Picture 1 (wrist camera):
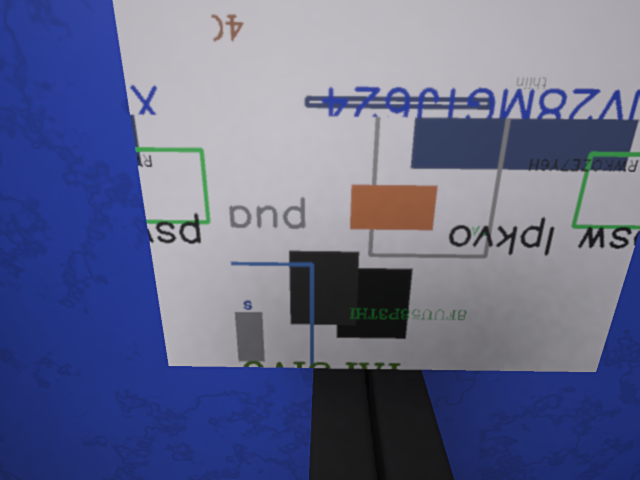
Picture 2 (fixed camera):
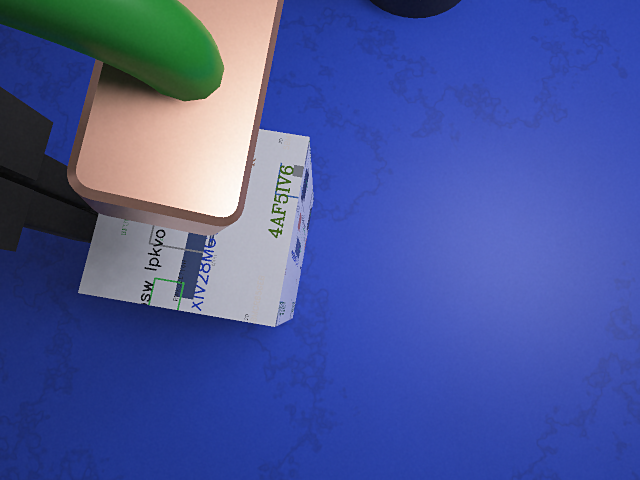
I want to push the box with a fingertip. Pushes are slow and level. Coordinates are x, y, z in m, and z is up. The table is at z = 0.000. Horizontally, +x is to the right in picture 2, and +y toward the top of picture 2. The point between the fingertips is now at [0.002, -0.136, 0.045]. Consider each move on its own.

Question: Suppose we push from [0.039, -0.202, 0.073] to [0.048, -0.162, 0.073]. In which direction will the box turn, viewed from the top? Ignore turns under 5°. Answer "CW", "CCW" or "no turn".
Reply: CW

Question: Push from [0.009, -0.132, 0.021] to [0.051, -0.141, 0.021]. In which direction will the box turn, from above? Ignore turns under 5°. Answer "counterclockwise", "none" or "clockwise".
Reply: none

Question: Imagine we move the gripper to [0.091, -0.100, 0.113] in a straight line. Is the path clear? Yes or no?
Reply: No
